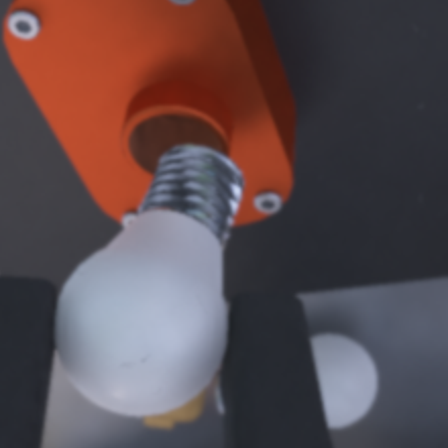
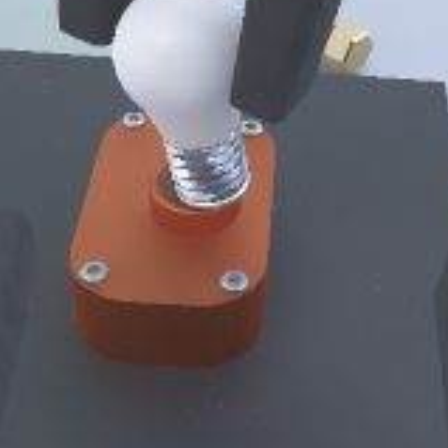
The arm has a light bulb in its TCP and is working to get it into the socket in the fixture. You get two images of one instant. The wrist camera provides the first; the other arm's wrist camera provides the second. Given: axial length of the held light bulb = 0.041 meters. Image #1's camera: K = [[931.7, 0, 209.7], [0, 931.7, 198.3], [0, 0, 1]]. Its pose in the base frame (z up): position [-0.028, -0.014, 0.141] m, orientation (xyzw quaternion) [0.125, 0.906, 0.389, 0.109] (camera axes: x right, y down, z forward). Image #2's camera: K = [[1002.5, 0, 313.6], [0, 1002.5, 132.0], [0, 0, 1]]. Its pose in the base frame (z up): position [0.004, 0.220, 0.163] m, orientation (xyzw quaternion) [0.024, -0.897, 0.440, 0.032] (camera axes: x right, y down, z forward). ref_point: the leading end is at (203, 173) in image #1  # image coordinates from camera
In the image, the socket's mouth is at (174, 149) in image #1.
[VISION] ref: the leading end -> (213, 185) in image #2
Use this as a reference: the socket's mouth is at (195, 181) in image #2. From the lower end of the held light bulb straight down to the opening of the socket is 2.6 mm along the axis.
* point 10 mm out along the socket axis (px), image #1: (166, 196)
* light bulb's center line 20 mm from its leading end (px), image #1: (162, 274)
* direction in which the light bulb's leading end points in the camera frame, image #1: [0.28, -0.73, 0.62]
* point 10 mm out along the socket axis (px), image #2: (195, 139)
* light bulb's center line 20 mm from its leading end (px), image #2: (194, 96)
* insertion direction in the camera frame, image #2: [-0.08, 0.79, 0.61]
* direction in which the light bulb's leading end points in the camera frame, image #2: [0.11, 0.80, 0.59]
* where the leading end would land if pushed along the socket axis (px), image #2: (213, 195)
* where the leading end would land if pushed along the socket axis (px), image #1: (204, 162)

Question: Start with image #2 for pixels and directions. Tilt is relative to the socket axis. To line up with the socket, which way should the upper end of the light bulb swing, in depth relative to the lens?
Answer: Toward the lens

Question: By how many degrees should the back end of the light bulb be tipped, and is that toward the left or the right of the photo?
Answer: 10.5°, toward the right.

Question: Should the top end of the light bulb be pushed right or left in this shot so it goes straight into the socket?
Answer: Right.

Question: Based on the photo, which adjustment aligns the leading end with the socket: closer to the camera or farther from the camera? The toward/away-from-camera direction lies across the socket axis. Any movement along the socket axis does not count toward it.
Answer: farther

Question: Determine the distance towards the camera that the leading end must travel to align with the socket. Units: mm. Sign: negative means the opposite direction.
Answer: -4
